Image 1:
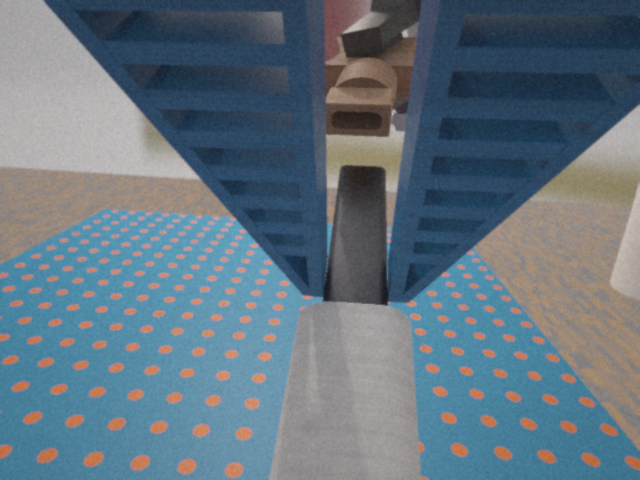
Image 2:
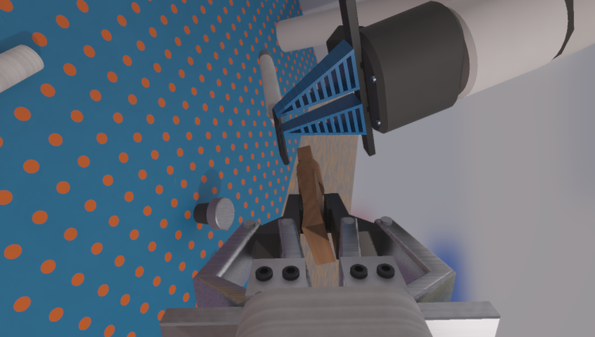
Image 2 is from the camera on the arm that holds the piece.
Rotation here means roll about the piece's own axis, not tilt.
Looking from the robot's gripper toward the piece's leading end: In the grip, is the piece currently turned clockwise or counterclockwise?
counterclockwise
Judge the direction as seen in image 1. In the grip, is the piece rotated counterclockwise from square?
no
